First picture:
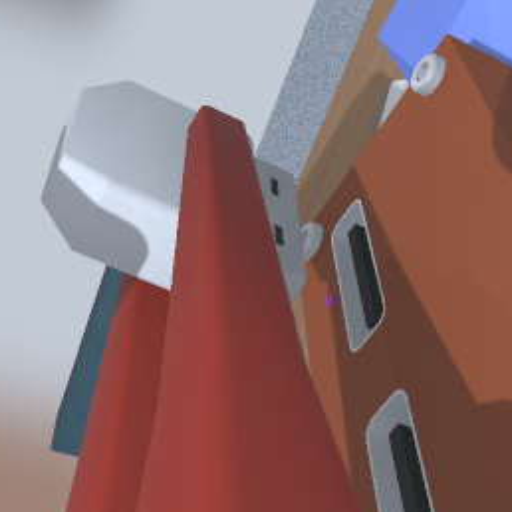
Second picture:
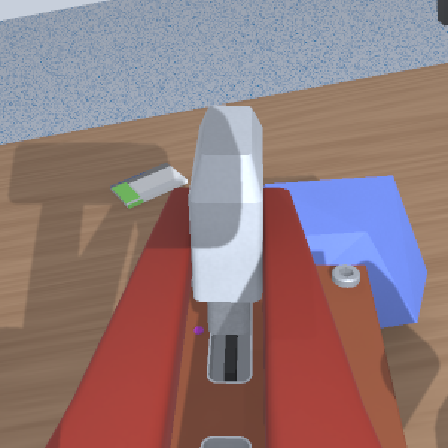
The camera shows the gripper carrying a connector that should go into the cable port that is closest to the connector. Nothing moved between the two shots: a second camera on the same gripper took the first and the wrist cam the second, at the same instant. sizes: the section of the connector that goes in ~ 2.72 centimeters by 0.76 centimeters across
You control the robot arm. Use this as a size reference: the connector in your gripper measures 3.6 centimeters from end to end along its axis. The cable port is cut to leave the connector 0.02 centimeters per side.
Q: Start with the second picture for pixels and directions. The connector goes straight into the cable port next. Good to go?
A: Yes. It's lined up and straight, so push it straight in.
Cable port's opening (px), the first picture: (355, 269)
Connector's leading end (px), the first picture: (287, 239)
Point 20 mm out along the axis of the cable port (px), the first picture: (237, 218)
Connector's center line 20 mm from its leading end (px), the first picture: (164, 186)
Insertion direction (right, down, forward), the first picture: [0.89, 0.40, 0.21]
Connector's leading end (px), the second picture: (230, 287)
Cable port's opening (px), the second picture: (231, 331)
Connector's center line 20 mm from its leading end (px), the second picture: (229, 204)
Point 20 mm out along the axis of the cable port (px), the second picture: (230, 254)
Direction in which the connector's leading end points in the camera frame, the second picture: [0.01, 0.86, 0.51]
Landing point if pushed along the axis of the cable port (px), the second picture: (231, 331)
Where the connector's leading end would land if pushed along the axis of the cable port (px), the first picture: (356, 269)
